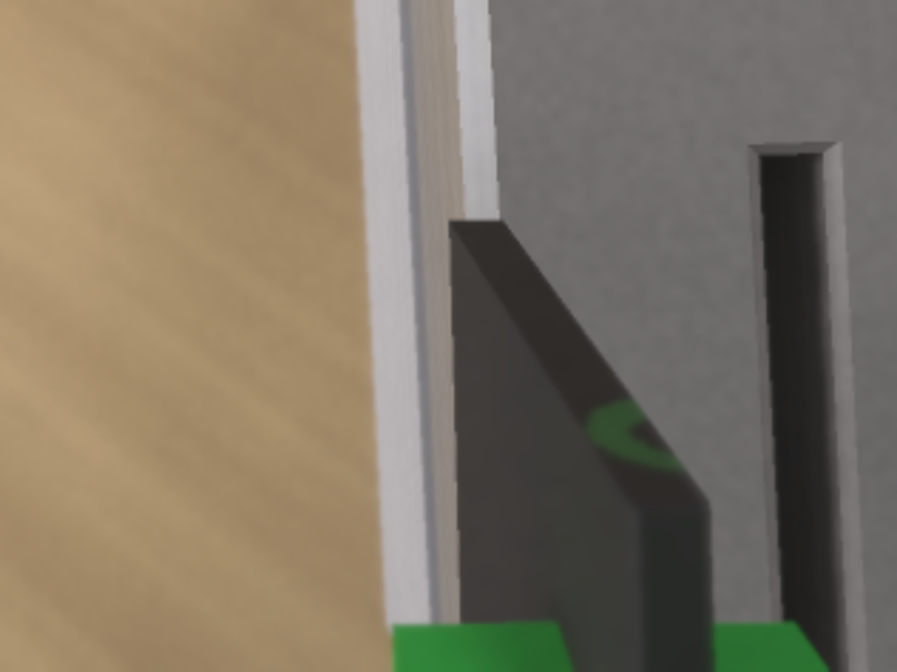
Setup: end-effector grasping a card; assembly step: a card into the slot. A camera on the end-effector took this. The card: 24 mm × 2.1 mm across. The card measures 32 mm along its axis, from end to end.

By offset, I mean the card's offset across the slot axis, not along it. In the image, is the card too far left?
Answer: Yes
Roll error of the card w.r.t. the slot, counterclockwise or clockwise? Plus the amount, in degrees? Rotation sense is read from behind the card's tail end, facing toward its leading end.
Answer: clockwise, 1°
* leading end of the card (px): (483, 524)
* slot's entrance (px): (809, 443)
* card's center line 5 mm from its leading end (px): (505, 573)
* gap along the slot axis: 10 mm
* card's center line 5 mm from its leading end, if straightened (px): (506, 574)
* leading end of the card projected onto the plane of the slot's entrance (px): (445, 441)
